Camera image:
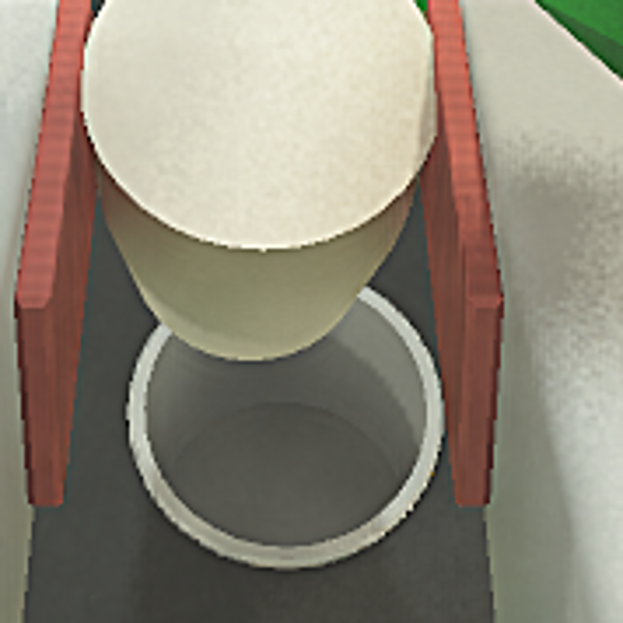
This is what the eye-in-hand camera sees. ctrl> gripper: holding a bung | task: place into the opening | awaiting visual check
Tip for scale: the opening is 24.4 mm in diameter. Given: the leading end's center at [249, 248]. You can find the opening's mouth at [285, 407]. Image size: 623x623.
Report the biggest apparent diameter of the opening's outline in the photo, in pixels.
282
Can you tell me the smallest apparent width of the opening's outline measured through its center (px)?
268
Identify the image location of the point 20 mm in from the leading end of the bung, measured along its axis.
[257, 143]
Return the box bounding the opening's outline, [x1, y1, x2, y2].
[144, 277, 426, 547]
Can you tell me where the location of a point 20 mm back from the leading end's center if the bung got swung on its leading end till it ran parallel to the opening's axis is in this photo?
[248, 131]
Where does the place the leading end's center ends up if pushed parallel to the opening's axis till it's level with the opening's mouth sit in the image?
[249, 338]
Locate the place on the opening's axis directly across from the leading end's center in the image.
[288, 322]
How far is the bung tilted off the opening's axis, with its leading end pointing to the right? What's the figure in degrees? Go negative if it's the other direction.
-2
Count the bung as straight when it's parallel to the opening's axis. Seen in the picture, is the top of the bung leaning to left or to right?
right
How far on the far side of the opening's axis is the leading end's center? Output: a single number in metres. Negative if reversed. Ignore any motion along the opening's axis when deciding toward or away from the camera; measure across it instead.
+0.0064
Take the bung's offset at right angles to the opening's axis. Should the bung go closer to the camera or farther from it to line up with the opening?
Closer
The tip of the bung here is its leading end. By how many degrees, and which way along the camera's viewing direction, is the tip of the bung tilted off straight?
3° away from the camera
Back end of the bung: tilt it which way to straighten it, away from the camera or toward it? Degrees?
Away from the camera, 3°
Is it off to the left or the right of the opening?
left
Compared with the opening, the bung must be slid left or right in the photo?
Right
